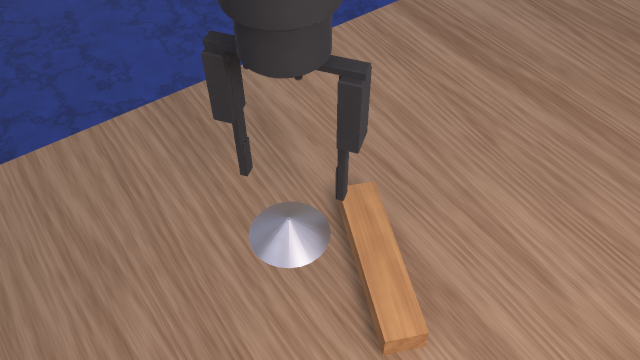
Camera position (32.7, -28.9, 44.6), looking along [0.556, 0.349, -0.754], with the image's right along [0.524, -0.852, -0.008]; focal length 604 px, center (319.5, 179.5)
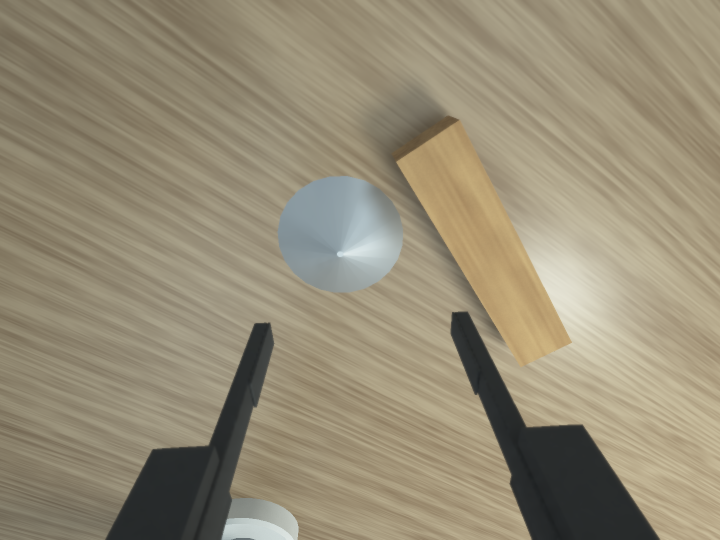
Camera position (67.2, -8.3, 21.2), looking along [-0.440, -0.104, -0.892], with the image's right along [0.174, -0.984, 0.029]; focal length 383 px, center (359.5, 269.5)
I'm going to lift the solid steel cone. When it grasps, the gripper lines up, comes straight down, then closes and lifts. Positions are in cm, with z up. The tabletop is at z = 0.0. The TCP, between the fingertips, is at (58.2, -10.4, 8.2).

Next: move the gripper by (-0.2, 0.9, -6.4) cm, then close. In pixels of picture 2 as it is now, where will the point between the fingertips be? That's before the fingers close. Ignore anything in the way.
(341, 261)

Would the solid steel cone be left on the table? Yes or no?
Yes

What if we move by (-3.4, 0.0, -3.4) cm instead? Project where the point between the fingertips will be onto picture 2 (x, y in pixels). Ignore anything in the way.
(348, 342)

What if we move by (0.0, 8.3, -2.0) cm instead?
(174, 277)

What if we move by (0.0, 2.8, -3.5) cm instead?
(303, 278)

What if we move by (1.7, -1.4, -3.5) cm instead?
(394, 259)
